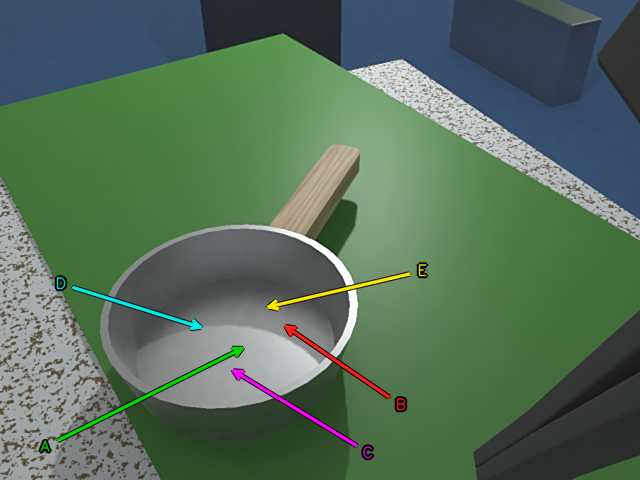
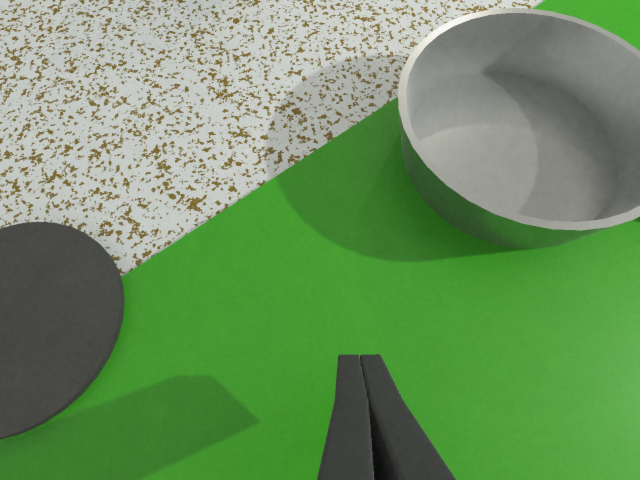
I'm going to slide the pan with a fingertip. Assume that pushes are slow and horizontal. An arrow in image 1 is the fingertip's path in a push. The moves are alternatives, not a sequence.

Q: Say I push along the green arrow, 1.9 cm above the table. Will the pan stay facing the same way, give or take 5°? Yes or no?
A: No

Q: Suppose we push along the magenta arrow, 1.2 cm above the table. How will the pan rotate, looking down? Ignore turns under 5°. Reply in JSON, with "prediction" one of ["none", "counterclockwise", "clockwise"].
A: {"prediction": "clockwise"}
